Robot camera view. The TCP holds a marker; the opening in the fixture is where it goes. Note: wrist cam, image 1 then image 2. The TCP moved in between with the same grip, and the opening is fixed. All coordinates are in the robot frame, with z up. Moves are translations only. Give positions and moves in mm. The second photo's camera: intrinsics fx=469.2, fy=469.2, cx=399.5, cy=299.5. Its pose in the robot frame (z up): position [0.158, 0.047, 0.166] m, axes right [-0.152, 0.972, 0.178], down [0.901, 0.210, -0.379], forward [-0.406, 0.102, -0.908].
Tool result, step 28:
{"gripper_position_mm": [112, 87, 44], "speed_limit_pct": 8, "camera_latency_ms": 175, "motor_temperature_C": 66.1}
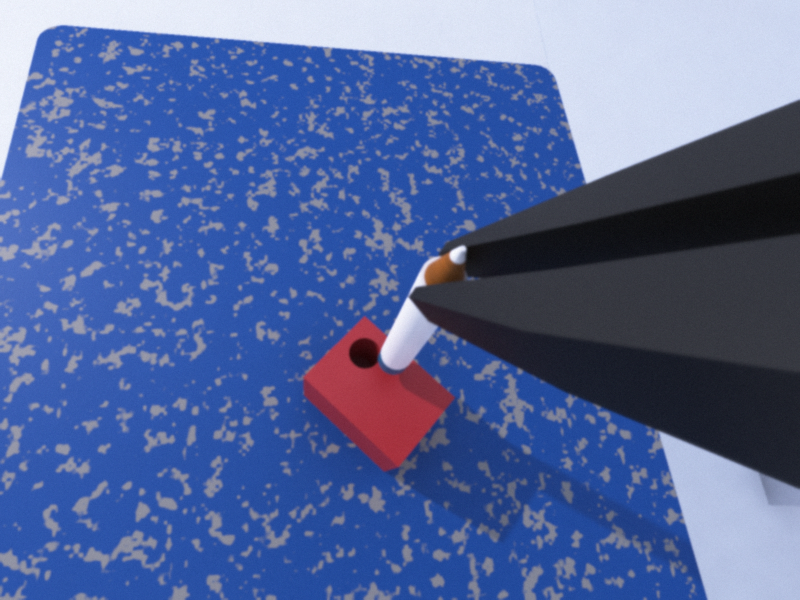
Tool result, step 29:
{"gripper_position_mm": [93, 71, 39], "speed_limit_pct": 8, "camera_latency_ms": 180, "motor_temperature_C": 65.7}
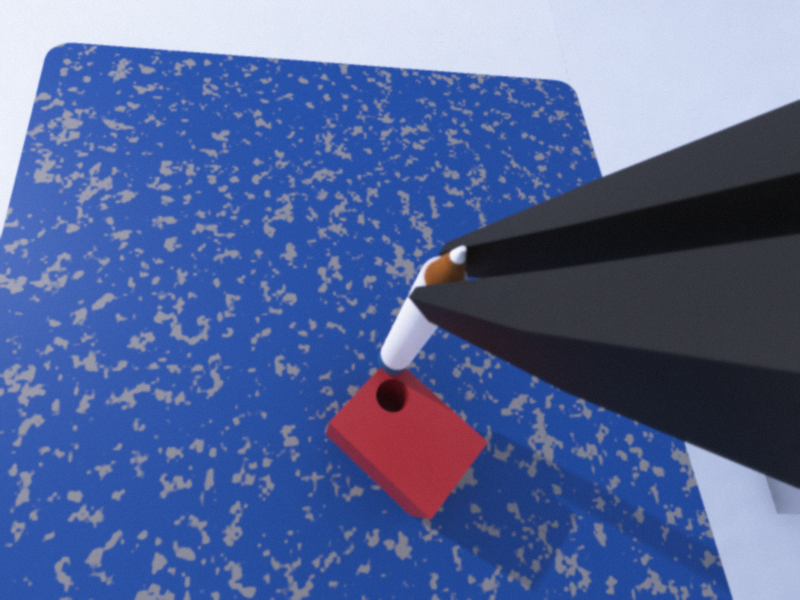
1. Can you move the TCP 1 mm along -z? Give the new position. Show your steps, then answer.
Now at [93, 71, 39]
Move by [0, 0, -1]
x: 93 + 0 = 93
y: 71 + 0 = 71
z: 39 - 1 = 38
Answer: [93, 71, 38]

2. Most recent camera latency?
180 ms
